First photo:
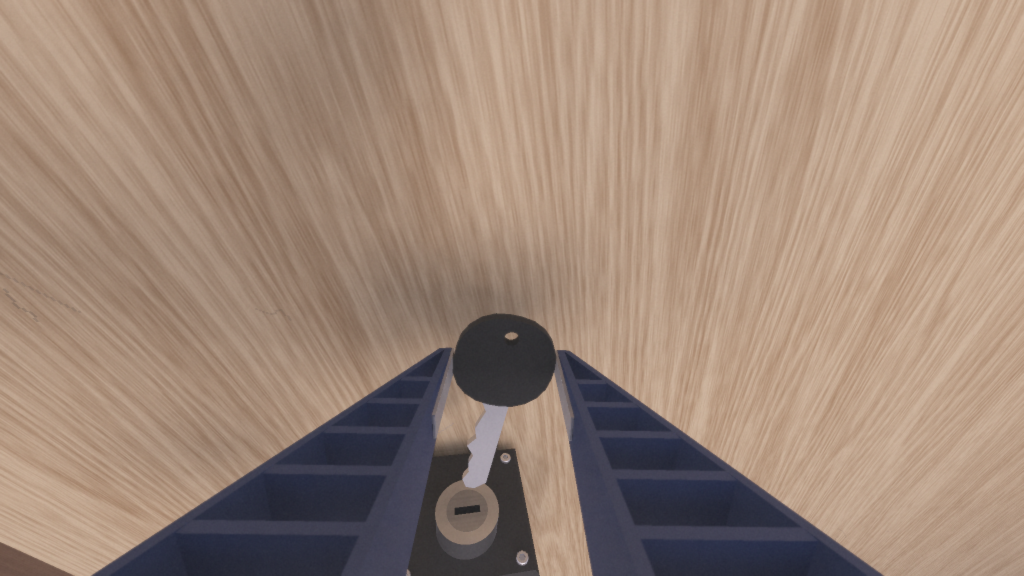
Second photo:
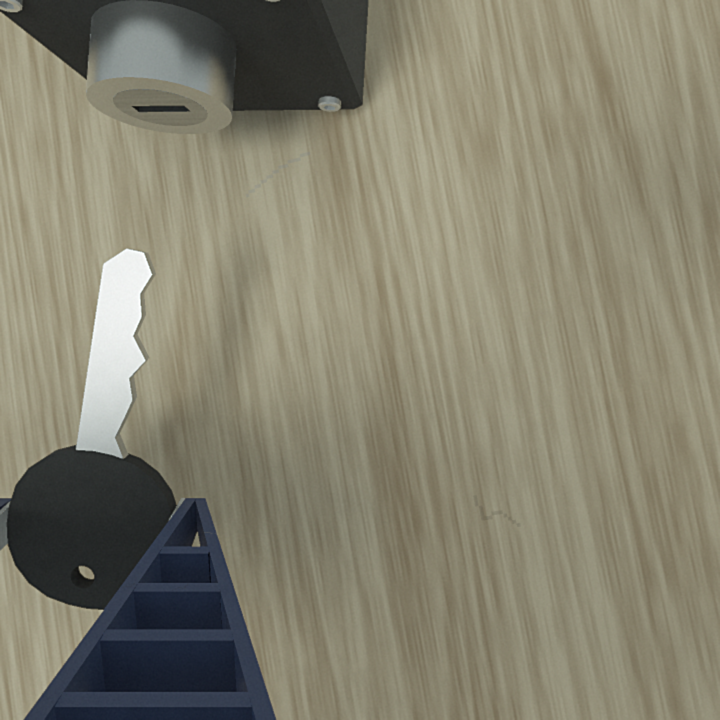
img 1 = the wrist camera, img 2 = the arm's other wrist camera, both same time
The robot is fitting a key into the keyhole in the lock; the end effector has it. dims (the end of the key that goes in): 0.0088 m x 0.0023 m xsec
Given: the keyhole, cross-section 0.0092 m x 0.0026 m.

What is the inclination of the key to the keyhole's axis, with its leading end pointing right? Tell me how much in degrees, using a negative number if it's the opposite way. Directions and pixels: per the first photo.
-10
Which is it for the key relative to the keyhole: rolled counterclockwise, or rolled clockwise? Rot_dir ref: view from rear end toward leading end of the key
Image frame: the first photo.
clockwise
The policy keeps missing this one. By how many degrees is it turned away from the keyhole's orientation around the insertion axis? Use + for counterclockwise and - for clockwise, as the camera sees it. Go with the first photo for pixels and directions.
-10°
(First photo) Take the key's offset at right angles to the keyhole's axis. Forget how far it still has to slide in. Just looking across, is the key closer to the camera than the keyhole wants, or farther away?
closer
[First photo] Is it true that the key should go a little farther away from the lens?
Yes
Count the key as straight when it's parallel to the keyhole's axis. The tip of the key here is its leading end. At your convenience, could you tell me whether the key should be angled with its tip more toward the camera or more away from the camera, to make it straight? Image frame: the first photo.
Away
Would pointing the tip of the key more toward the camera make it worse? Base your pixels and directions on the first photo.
Yes
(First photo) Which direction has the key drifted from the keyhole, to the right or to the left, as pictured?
It has drifted to the right.
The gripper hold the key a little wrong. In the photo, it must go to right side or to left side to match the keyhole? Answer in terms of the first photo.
Left side
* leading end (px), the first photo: [470, 484]
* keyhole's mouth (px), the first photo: [467, 509]
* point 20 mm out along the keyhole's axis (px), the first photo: [468, 479]
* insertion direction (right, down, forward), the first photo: [-0.08, 0.82, 0.56]
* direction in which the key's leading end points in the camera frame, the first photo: [-0.24, 0.90, 0.37]
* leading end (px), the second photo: [137, 251]
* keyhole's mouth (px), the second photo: [161, 108]
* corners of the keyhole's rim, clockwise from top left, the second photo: [131, 105], [184, 104], [190, 111], [138, 112]
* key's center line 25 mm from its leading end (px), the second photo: [113, 403]
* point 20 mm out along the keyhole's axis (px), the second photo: [152, 230]
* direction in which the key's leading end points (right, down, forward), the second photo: [0.21, -0.96, -0.17]
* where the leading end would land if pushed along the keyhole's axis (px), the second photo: [148, 98]
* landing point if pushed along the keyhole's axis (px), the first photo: [468, 521]
